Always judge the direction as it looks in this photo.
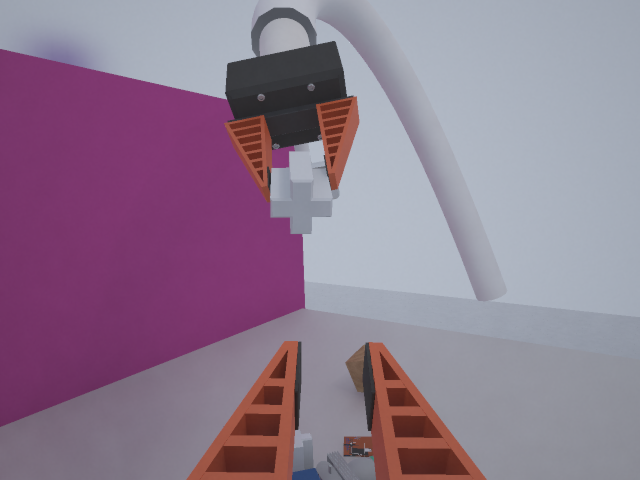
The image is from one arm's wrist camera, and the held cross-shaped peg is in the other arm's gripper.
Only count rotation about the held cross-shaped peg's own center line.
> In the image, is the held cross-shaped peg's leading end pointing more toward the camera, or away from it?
toward
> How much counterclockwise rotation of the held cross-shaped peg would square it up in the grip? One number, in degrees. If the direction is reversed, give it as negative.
+13
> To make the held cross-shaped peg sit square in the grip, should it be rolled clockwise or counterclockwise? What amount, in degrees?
13° counterclockwise
